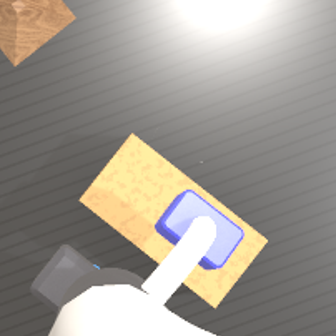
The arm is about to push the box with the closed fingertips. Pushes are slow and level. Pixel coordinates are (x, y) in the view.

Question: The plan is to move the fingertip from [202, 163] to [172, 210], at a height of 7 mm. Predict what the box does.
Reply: It slides along with almost no turn.
